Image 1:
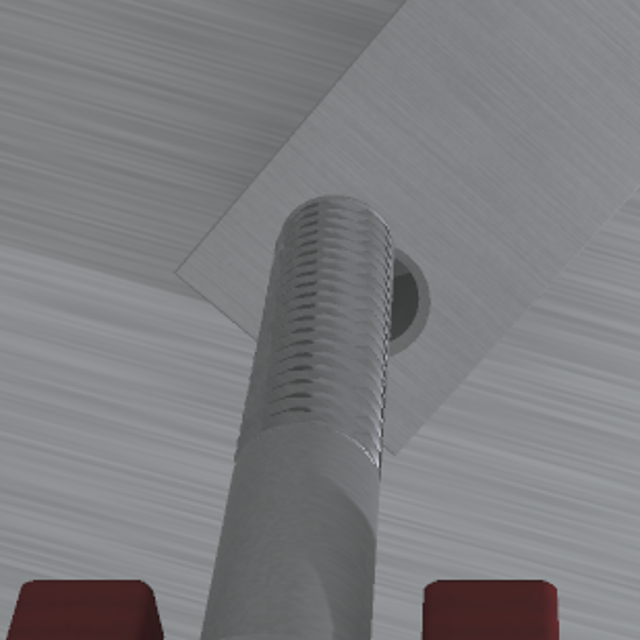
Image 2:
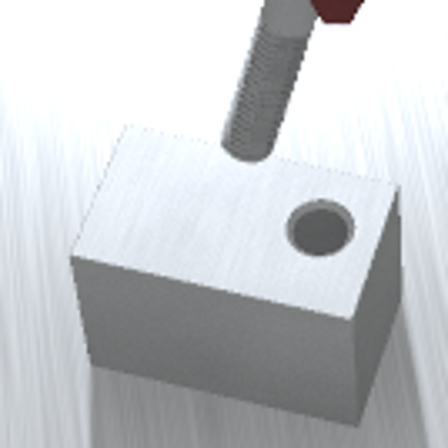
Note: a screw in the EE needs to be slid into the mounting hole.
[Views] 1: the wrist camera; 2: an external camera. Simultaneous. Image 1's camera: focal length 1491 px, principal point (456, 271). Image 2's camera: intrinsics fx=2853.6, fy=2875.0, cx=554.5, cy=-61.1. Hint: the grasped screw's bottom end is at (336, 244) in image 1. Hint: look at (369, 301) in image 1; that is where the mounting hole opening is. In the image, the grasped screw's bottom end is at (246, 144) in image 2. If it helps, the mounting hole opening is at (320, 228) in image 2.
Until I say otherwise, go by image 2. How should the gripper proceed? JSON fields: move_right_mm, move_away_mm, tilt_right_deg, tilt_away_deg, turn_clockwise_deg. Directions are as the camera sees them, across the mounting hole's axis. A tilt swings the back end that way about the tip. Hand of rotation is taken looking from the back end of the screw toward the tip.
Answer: {"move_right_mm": 14.8, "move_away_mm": 5.1, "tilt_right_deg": -17, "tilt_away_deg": -8, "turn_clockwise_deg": 0}
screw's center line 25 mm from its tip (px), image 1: (318, 386)
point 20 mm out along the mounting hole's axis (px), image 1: (356, 339)
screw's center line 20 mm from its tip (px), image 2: (267, 79)
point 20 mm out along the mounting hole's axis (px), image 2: (316, 177)
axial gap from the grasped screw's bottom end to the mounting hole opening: 42 mm
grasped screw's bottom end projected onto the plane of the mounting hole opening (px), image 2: (257, 253)
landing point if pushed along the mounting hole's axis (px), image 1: (368, 182)
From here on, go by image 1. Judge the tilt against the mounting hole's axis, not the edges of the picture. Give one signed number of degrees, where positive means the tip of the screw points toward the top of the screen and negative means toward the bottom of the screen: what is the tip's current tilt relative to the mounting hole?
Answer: 19
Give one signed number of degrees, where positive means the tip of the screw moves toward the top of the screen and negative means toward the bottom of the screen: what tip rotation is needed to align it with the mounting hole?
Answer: -19
